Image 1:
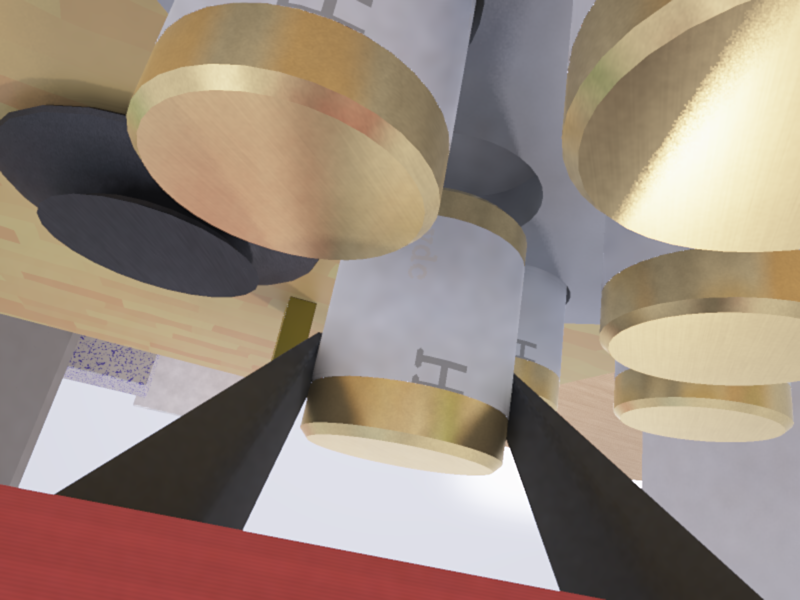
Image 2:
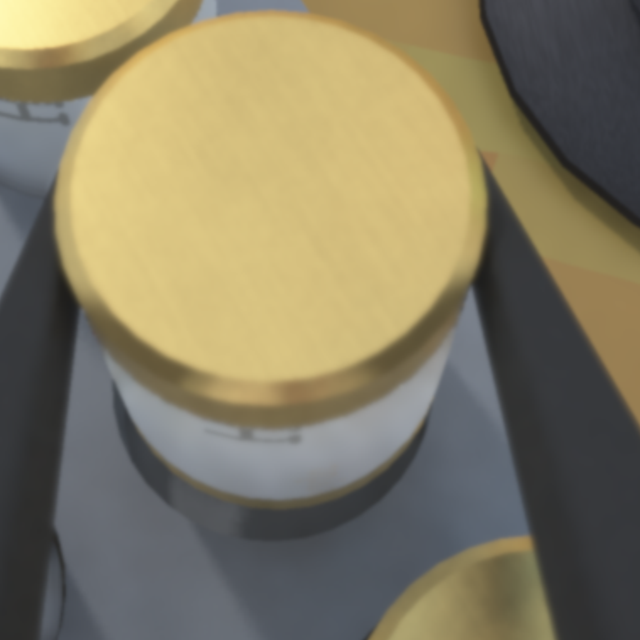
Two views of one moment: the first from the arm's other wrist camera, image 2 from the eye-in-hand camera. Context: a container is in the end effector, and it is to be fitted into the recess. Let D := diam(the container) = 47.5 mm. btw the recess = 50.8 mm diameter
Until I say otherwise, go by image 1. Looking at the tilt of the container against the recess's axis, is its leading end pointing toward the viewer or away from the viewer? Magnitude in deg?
0°

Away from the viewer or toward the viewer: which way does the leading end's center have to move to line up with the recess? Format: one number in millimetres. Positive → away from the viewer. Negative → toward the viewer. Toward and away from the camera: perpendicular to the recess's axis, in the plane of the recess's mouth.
-0.2
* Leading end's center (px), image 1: (438, 232)
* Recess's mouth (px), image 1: (449, 192)
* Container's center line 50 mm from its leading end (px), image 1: (406, 414)
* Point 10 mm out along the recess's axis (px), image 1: (444, 223)
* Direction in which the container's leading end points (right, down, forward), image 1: [0.18, -0.91, 0.37]
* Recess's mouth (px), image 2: (273, 379)
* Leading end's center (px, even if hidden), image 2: (280, 353)
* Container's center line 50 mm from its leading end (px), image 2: (273, 224)
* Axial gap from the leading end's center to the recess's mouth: 12.8 mm
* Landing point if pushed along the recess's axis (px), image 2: (281, 377)
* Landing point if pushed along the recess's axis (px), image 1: (445, 192)
